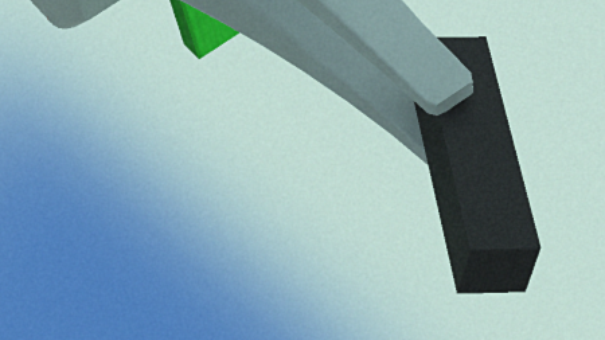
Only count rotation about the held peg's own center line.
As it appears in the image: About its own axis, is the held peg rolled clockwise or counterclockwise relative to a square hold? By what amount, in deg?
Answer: 17° clockwise

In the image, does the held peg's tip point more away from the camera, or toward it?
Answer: toward
